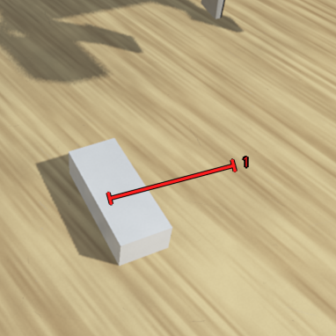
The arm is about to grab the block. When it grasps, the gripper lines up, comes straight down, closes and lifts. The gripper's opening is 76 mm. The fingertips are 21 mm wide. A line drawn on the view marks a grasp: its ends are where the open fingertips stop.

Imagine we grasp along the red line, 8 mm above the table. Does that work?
No
